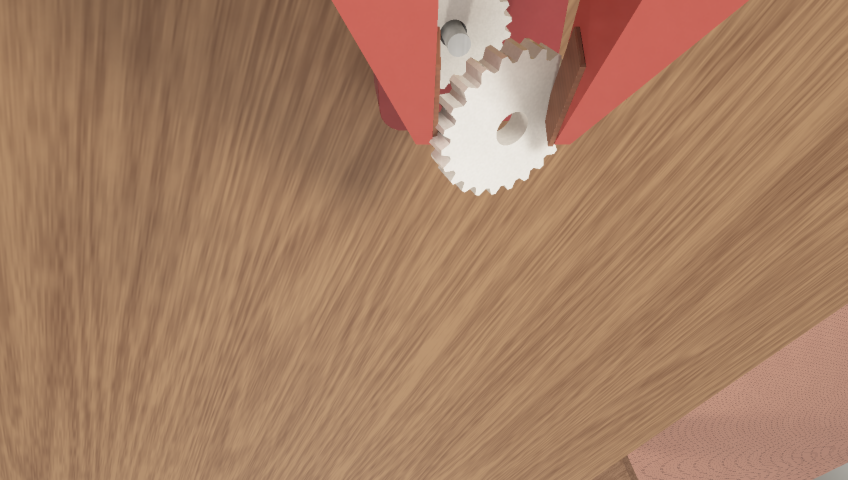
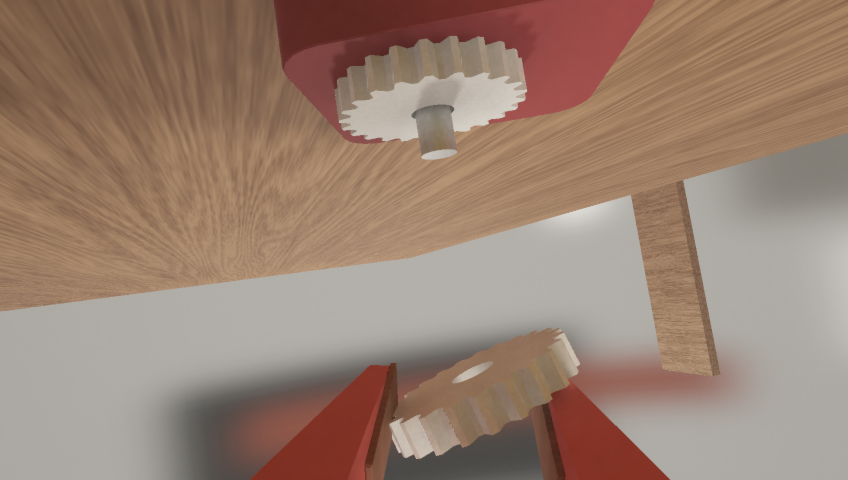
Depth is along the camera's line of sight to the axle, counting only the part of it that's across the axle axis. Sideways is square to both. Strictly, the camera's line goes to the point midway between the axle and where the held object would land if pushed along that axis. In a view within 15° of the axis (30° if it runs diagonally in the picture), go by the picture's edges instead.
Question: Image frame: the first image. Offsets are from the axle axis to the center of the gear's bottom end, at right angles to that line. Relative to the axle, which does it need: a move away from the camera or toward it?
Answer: away
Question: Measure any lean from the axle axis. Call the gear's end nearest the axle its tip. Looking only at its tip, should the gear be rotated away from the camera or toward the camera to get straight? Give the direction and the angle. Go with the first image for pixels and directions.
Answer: Away from the camera, 9°
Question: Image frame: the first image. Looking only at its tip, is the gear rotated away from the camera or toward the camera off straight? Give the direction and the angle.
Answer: Toward the camera, 9°
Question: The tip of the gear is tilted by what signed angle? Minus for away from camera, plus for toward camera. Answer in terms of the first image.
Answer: +9°
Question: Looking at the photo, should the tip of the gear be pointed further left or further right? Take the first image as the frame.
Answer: It should be pointed further right.
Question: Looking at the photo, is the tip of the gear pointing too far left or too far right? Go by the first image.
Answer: It's pointing too far left.
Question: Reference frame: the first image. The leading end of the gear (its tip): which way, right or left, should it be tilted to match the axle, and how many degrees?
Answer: Right, 15°
